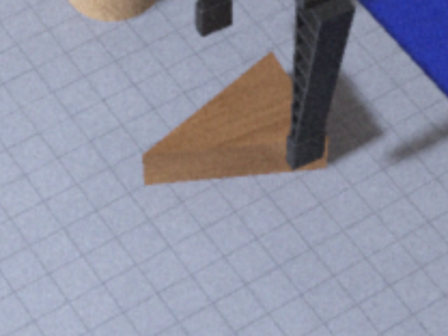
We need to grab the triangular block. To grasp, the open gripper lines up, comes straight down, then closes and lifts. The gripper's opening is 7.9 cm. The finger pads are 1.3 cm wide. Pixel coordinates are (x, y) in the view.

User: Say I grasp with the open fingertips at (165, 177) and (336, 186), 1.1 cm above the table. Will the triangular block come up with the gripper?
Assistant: No
